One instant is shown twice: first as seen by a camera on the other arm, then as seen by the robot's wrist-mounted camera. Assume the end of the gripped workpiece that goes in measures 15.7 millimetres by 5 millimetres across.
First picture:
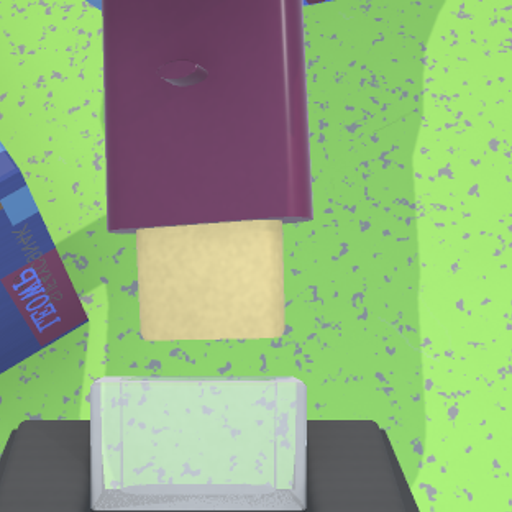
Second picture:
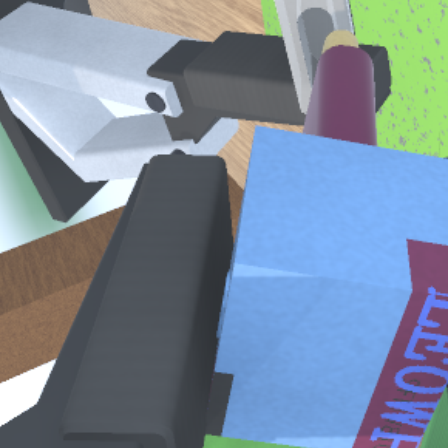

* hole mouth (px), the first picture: [198, 379]
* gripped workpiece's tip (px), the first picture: [211, 338]
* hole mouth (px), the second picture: [321, 54]
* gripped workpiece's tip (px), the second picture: [333, 74]
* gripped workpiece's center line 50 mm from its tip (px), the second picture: [332, 330]
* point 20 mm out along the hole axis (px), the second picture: [325, 130]
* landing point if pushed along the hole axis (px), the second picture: [332, 60]
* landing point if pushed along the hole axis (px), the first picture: [211, 378]
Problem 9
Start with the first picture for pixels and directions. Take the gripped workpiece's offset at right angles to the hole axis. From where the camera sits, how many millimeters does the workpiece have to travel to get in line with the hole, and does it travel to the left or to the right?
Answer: 1.3 mm, to the left
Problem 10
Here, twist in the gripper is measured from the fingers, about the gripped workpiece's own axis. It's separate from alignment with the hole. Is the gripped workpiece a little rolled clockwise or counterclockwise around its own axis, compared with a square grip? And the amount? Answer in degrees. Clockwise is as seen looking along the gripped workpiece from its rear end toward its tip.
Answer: clockwise, 11°
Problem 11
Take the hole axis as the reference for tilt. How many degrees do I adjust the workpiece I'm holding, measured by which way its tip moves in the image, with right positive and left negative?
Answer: -2°
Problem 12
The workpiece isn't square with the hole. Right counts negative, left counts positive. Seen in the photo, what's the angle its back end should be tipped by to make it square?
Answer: -2°
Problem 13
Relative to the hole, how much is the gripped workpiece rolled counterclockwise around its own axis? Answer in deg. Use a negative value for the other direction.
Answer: -22
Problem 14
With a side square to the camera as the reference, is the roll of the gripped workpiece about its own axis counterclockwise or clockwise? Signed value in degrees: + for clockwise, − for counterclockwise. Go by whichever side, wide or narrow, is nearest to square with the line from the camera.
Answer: 21
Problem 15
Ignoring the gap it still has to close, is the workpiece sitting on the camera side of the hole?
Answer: No
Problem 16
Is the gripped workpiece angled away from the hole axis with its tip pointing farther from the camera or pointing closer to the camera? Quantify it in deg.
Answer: farther, 2°
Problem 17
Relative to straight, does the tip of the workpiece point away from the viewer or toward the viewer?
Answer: away
